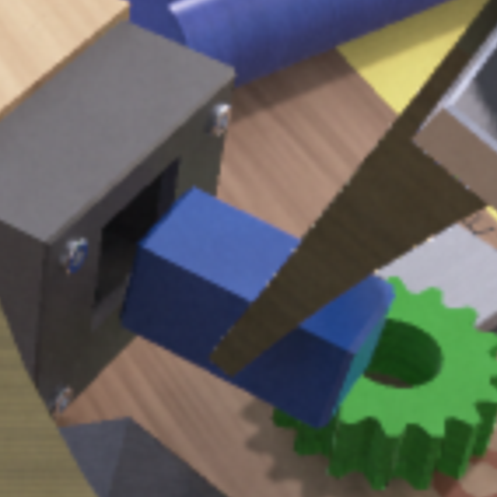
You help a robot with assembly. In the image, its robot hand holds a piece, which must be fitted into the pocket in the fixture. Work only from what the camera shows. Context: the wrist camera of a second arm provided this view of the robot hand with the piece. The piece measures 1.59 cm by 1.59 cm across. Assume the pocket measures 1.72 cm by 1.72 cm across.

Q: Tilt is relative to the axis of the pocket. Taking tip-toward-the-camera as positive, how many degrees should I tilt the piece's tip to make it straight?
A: -7 degrees
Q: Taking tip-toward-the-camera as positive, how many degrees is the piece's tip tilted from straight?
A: 7 degrees
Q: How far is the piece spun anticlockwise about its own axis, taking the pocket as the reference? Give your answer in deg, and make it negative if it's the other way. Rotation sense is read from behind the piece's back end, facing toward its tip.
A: -2
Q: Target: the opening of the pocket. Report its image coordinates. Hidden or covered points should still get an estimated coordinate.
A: [135, 243]
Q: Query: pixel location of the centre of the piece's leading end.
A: [151, 253]
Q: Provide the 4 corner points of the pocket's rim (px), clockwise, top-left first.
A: [107, 230], [173, 168], [161, 256], [97, 319]
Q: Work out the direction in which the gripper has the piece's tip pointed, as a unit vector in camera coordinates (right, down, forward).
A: [-0.84, -0.45, 0.32]
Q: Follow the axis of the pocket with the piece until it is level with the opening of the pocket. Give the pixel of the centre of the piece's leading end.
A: [133, 245]
